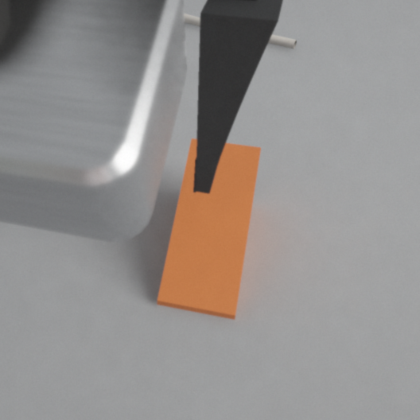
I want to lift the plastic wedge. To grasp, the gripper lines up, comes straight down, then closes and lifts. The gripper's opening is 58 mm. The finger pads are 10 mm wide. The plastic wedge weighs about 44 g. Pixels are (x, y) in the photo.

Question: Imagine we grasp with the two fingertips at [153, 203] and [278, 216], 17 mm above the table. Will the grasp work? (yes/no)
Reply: yes
